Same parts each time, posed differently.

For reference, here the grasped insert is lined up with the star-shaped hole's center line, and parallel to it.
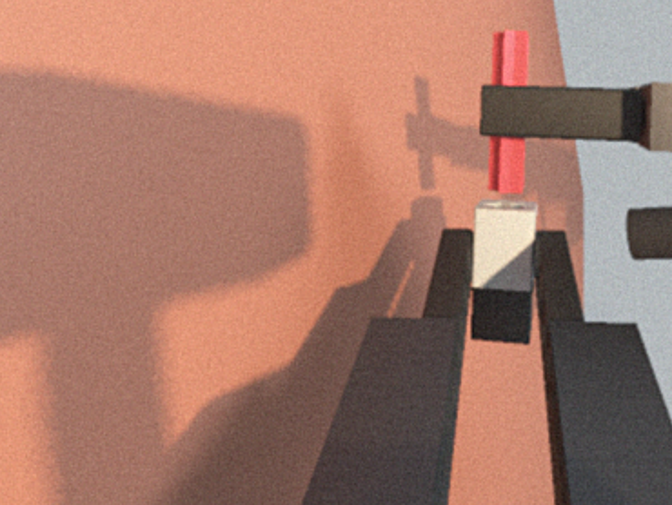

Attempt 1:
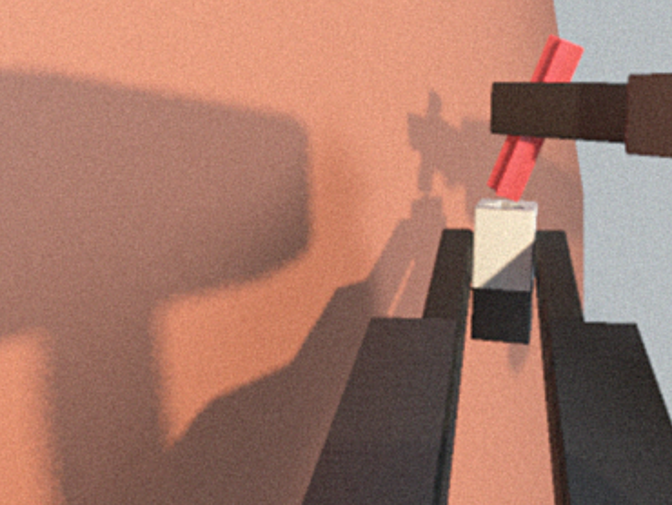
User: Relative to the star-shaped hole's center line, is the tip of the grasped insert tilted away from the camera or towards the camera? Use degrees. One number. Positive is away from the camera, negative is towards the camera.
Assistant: 7.3

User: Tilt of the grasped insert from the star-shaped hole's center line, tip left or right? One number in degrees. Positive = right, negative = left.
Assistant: -20.6

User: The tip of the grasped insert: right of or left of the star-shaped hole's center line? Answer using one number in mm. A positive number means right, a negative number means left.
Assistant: -0.9
